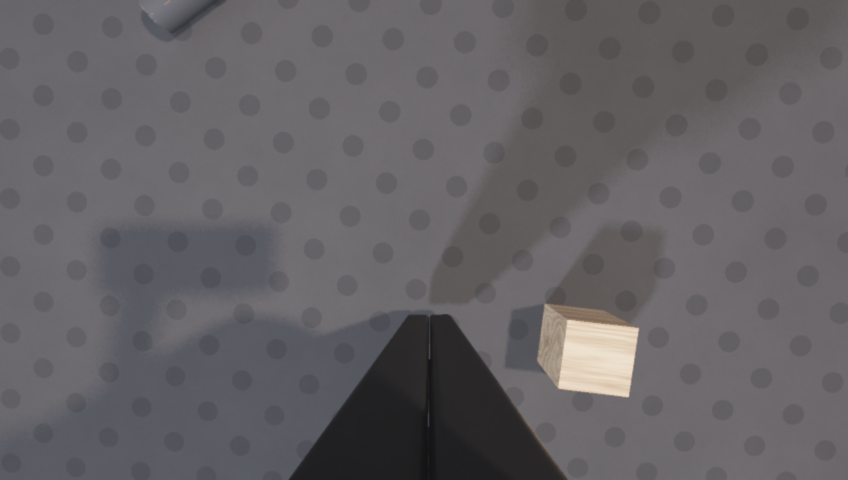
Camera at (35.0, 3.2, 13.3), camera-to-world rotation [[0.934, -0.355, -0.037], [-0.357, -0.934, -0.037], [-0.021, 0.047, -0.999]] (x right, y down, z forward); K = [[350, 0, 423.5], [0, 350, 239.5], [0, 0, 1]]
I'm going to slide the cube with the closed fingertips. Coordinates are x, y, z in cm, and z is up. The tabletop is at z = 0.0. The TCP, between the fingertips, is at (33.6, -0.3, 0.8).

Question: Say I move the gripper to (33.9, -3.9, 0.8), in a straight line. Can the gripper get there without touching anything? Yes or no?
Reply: Yes

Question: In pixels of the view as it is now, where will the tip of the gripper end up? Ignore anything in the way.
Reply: (474, 414)

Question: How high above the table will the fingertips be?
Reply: 0.8 cm
